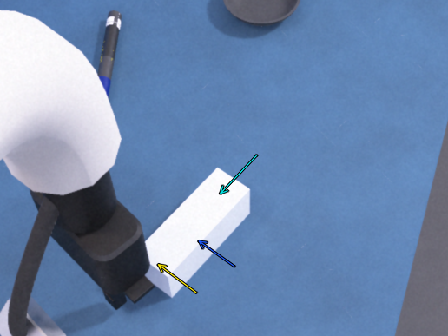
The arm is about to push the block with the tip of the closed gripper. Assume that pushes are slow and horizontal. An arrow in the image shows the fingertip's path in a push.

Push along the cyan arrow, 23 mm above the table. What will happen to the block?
It slides along with almost no turn.
